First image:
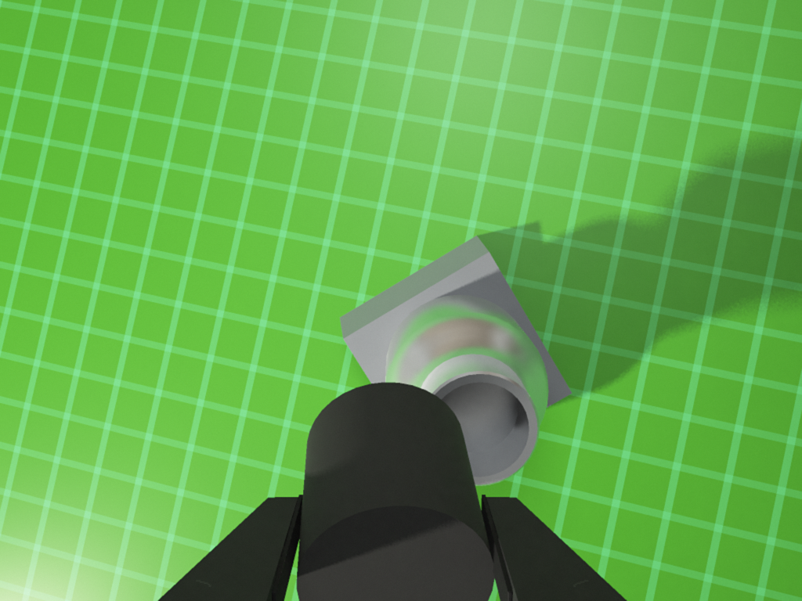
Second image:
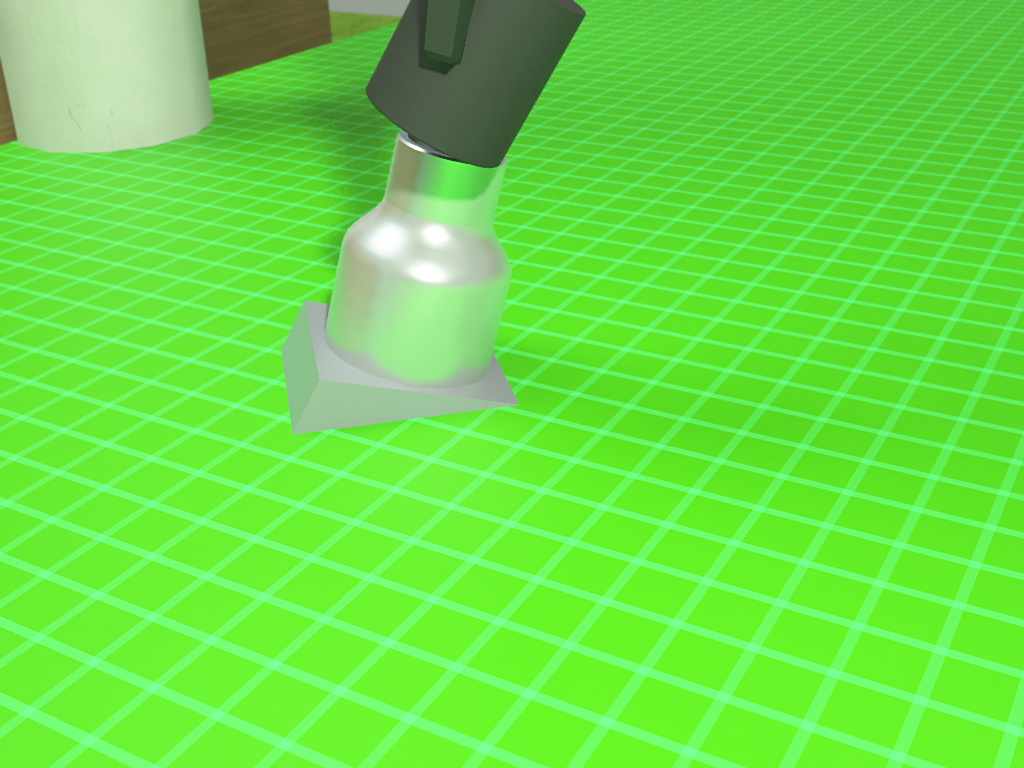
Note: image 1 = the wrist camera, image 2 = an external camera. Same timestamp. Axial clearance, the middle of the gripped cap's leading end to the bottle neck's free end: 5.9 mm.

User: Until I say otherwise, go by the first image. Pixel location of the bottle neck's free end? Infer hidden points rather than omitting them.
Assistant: (479, 430)

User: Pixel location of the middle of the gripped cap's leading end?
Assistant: (385, 448)

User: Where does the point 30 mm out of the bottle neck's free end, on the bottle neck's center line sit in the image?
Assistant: (503, 505)

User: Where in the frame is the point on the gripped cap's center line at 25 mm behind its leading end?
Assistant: (394, 556)

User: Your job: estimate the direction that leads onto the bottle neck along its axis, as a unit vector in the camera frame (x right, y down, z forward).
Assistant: [0.00, -0.18, 0.98]

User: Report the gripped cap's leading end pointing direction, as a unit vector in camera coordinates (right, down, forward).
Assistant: [-0.06, -0.44, 0.90]

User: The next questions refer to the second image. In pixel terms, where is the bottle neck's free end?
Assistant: (453, 145)

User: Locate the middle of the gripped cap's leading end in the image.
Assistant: (433, 127)

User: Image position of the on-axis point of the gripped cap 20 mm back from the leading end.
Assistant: (488, 25)

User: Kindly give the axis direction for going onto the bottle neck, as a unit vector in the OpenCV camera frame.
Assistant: [-0.24, 0.89, 0.39]

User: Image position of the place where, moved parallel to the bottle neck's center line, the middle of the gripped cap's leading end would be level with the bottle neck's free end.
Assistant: (426, 159)

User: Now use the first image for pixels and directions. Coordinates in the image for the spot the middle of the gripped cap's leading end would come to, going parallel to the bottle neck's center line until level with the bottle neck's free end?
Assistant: (385, 435)

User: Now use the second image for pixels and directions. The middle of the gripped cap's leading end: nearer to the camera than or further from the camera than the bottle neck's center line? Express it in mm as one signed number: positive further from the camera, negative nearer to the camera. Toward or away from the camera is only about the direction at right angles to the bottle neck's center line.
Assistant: -16.1

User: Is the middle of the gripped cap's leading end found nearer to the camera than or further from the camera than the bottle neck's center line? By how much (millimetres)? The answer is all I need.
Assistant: Nearer, 16.1 mm

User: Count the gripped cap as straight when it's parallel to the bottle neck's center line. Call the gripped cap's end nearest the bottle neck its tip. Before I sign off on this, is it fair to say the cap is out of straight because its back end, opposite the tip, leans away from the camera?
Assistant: No

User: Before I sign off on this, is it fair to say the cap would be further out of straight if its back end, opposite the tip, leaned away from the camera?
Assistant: No

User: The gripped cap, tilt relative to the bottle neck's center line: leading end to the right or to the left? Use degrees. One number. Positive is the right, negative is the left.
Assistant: -15.8

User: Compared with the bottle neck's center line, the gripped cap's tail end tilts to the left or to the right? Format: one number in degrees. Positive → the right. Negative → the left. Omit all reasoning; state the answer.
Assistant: +15.8

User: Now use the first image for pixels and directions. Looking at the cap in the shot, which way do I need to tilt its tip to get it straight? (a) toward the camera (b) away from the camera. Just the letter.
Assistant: b

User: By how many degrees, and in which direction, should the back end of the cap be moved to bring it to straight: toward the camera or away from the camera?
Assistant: 15.9°, toward the camera

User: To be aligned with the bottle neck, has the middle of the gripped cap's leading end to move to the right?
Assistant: Yes

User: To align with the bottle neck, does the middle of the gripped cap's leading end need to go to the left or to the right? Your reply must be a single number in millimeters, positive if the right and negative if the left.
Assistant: +16.6
